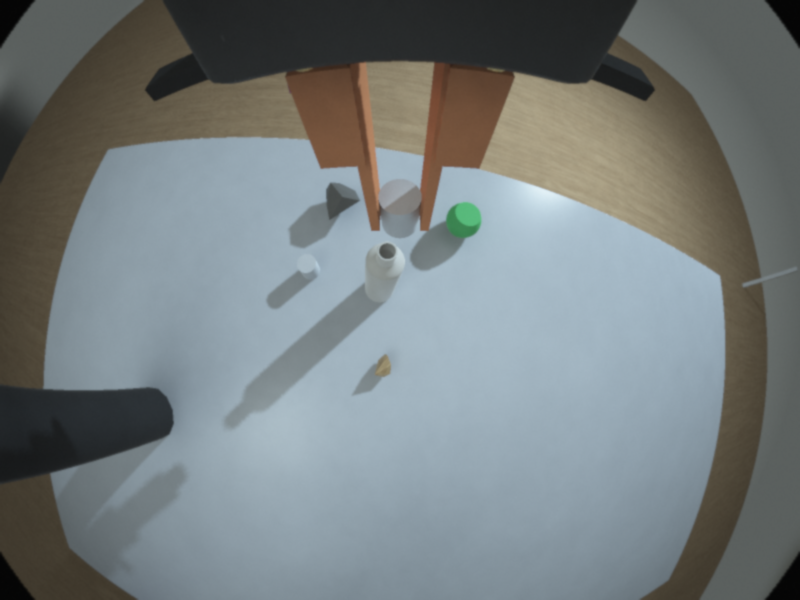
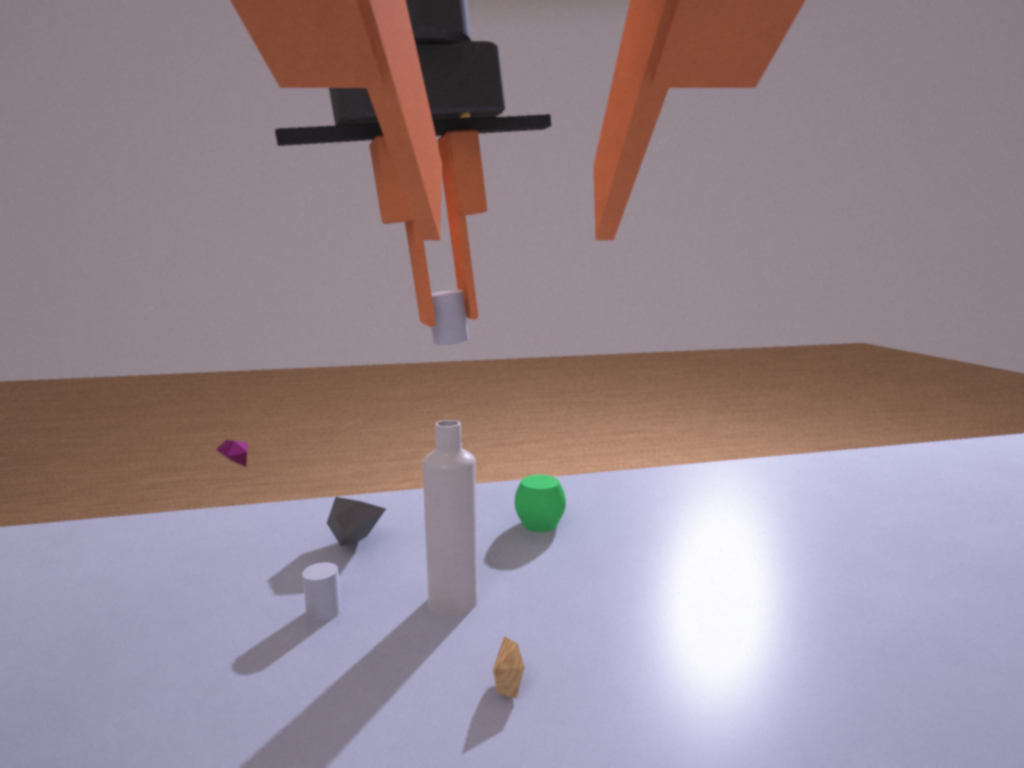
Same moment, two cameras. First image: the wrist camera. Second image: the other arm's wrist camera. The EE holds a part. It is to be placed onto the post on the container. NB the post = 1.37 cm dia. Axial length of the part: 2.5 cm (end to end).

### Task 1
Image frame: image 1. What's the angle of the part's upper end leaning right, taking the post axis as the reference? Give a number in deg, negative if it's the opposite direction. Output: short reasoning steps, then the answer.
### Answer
Leading end at (399, 221)
20 mm back along its center line: (399, 202)
If it were straight, that would be at (405, 202)
The difference has a component of 5.1 px left
At about 2.24 px/mm, that's 5.1 / 2.24 = 2.3 mm
Its upper end leans asin(2.3 / 20) = 7° that way, so its leading end points right
Answer: -7
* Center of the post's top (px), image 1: (387, 251)
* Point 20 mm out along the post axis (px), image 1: (389, 239)
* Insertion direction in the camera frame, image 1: [-0.12, 0.19, 0.98]
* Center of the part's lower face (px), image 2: (451, 341)
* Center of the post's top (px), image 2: (447, 423)
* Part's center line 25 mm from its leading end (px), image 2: (444, 293)
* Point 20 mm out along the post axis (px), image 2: (446, 386)
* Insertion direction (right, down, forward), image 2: [0.00, 0.98, 0.22]
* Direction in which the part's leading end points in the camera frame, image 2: [0.11, 0.96, 0.26]
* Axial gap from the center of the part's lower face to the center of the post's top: 44.1 mm
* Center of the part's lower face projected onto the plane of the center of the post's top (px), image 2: (453, 422)
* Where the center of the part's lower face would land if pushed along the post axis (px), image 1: (392, 251)
